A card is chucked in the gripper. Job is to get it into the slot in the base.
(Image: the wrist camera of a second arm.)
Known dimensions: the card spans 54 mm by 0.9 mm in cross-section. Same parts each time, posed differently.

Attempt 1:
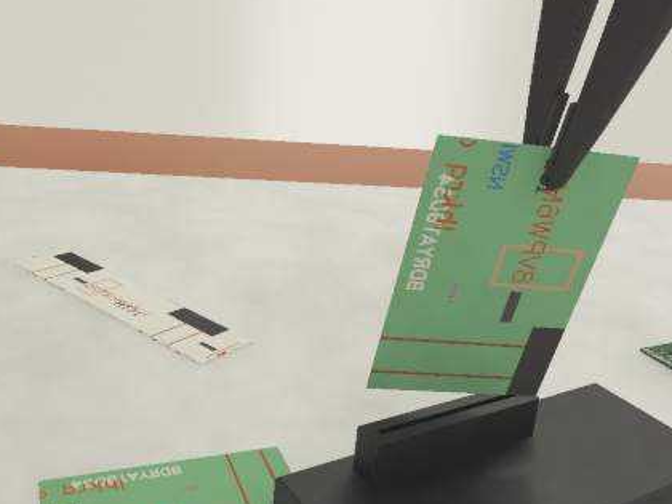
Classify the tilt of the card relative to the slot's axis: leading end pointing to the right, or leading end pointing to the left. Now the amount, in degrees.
Left, 9 degrees

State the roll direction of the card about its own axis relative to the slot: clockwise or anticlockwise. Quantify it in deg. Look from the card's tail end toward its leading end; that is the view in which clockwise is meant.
Clockwise, 23 degrees

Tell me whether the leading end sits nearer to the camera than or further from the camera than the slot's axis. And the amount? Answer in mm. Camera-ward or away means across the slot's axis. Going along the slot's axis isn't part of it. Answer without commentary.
Further, 2.5 mm

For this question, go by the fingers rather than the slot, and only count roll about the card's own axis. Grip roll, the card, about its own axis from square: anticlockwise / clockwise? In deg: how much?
Clockwise, 30 degrees
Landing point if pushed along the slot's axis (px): (450, 406)

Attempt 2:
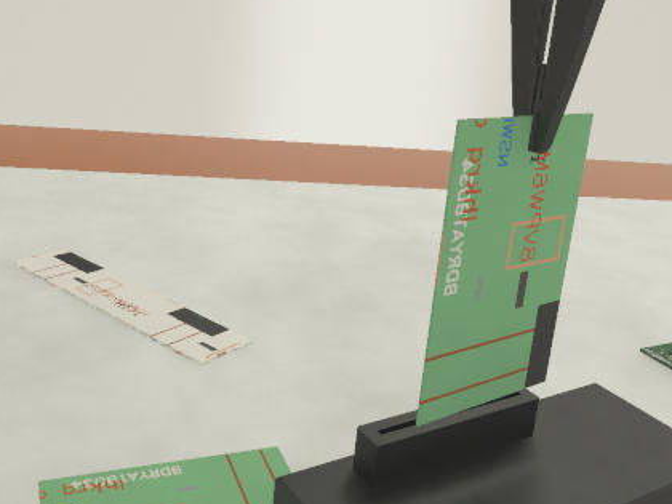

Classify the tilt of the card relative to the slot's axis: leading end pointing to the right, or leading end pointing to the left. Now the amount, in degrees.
0 degrees

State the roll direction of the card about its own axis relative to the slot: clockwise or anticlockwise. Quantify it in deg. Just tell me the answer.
Anticlockwise, 4 degrees

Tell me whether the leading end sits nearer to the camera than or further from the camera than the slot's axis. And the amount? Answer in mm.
Nearer, 1.7 mm

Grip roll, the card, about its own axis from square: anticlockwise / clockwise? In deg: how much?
0 degrees
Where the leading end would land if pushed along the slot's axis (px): (481, 420)

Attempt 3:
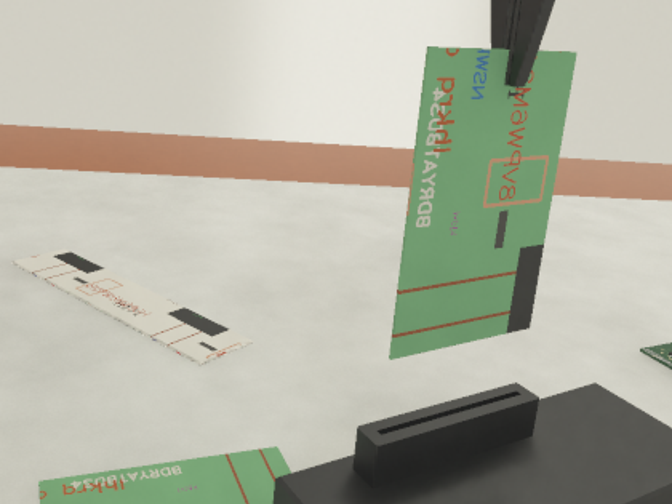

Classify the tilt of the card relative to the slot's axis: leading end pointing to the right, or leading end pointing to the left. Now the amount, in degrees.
0 degrees

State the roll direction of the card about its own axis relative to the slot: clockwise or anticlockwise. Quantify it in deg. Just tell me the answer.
0 degrees

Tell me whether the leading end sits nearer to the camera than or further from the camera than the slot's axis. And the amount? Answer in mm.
0.0 mm

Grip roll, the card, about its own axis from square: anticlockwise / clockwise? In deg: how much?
0 degrees
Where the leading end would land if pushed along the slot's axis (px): (453, 411)

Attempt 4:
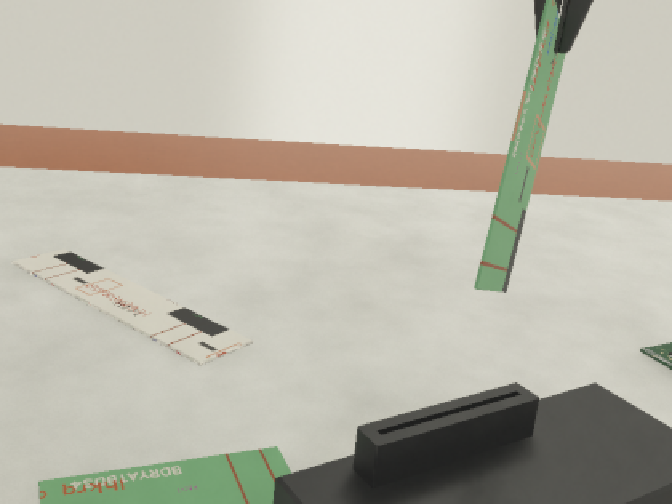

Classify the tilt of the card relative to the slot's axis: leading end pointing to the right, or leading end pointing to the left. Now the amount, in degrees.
Left, 5 degrees

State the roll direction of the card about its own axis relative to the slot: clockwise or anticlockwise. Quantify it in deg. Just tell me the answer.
Anticlockwise, 33 degrees

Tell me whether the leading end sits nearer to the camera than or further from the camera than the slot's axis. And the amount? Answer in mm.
Further, 12.3 mm

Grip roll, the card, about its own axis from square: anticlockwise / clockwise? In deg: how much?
0 degrees
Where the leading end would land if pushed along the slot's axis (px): (475, 395)

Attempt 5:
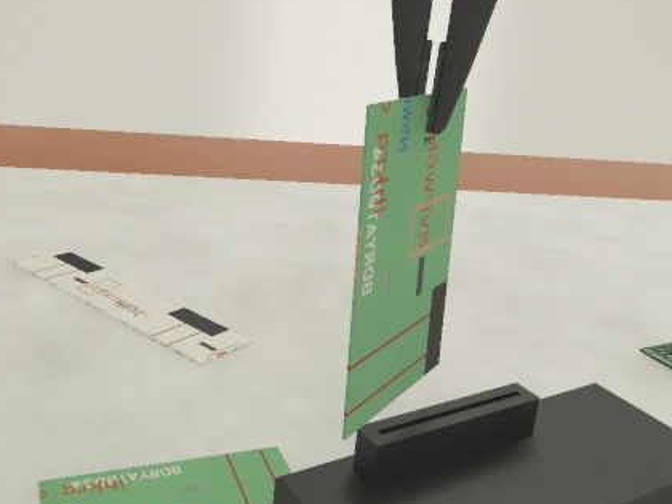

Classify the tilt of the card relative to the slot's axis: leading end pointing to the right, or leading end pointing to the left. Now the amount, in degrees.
Right, 2 degrees

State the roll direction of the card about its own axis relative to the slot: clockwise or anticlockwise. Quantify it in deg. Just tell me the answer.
Anticlockwise, 24 degrees

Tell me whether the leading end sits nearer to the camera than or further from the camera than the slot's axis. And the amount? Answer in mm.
Nearer, 16.4 mm

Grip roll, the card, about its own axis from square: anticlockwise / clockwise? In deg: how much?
Clockwise, 18 degrees
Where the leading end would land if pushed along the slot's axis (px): (391, 430)

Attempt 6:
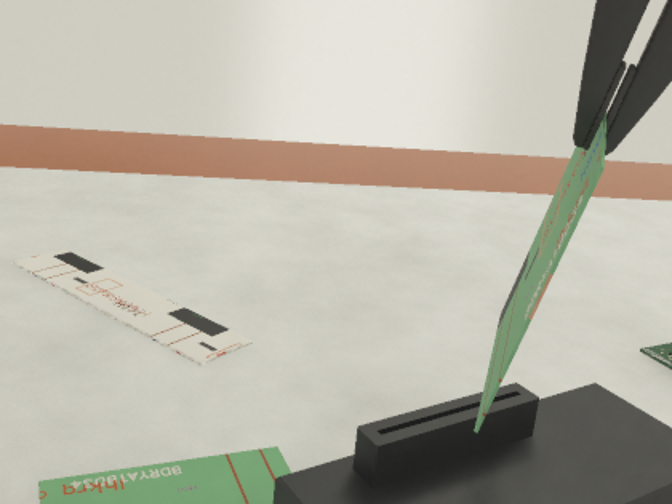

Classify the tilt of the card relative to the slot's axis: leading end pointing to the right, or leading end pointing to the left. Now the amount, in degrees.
Left, 12 degrees

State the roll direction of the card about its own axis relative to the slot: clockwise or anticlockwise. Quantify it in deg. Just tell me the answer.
Anticlockwise, 42 degrees

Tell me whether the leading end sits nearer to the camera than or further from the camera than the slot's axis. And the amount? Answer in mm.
Further, 3.5 mm

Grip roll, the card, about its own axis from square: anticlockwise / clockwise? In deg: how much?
0 degrees
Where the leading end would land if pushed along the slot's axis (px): (482, 411)

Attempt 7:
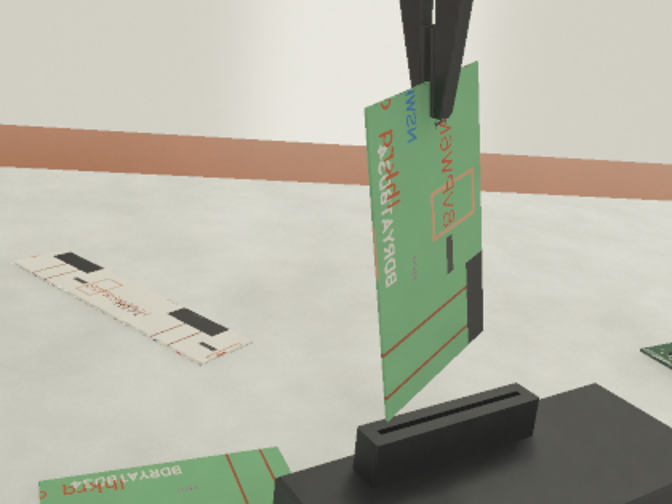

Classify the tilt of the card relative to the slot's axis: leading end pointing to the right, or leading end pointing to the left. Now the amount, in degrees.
Right, 9 degrees

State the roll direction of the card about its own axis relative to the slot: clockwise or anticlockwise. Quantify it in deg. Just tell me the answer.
Anticlockwise, 20 degrees

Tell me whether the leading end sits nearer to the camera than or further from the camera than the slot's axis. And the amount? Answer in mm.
Nearer, 6.0 mm

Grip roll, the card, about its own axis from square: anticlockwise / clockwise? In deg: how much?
Anticlockwise, 20 degrees
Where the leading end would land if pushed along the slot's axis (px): (432, 418)
